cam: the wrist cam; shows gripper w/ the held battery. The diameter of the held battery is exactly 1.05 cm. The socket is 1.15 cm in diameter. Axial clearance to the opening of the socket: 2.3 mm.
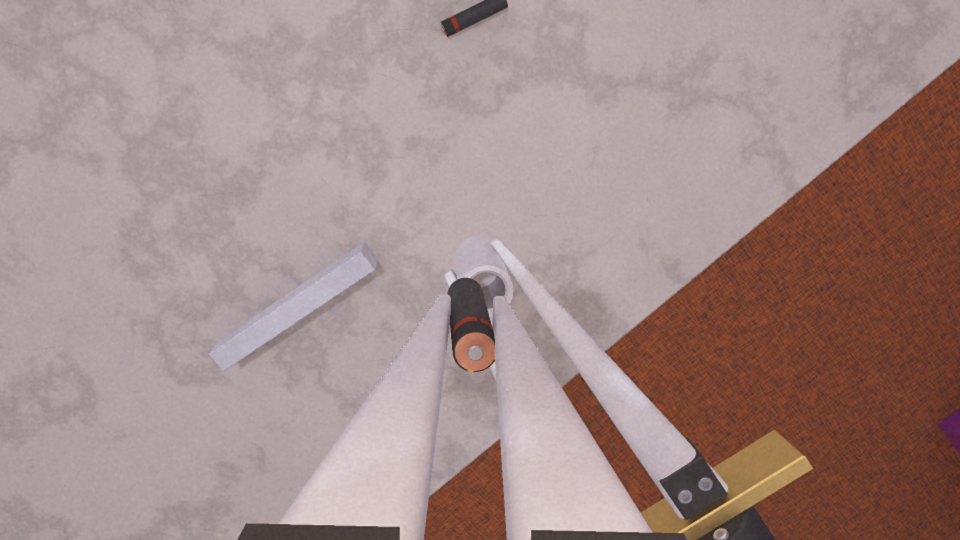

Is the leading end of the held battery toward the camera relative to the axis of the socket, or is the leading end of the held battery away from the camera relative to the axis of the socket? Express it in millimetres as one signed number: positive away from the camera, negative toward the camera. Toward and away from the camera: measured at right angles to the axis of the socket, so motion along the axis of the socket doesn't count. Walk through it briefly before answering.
Tip at [465, 294], socket at [486, 291]
Gap along the axis ≈ 2.3 mm
Pushed straight in, it lands at [464, 291]
Its miss has a component of 4.7 px toward the camera
Scale that way ≈ 3.2 px/mm
Offset = 4.7 / 3.2 = 1.5 mm
Final answer: -1.5

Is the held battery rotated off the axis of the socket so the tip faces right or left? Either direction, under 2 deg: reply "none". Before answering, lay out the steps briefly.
Tip at [465, 294]
30 mm back along its center line: [471, 330]
If it were straight, that would be at [471, 330]
The difference has a component of 0.0 px right
At about 4.0 px/mm, that's 0.0 / 4.0 = 0.0 mm
Its back end leans asin(0.0 / 30) = 0° that way
Final answer: none

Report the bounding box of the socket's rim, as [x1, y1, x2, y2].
[467, 273, 505, 309]

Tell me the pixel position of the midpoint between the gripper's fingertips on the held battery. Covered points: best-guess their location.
[471, 308]

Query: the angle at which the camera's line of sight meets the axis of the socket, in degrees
18 deg

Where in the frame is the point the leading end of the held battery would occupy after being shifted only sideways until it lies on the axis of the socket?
[487, 294]

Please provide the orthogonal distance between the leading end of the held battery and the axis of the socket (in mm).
6.5 mm
